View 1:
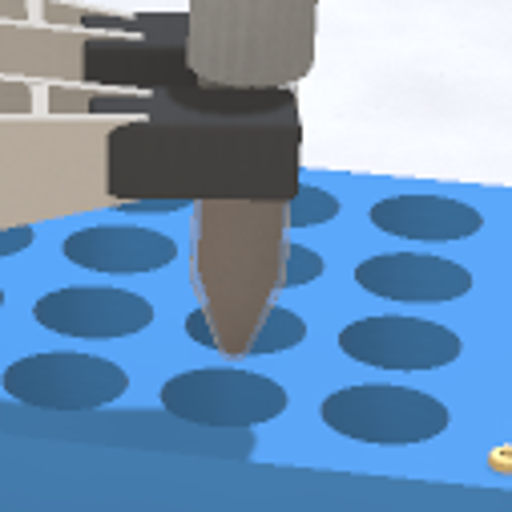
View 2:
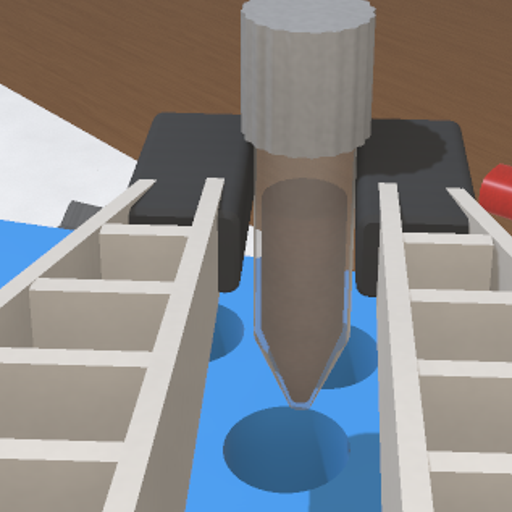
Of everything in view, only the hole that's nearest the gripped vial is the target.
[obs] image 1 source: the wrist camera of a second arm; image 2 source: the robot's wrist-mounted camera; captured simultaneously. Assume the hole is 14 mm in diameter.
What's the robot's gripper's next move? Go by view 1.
It's lined up and straight, so push it straight in.
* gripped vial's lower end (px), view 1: [233, 356]
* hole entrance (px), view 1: [223, 397]
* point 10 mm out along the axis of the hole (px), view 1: [228, 313]
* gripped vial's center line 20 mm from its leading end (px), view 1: [243, 182]
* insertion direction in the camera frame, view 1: [-0.02, 0.83, 0.56]
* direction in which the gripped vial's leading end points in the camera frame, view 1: [-0.02, 0.83, 0.56]
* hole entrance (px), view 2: [286, 447]
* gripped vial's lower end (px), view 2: [300, 402]
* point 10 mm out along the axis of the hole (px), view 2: [287, 372]
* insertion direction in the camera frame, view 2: [-0.03, 0.93, 0.36]
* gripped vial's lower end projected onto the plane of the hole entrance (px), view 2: [299, 443]
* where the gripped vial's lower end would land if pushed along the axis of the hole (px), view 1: [230, 402]
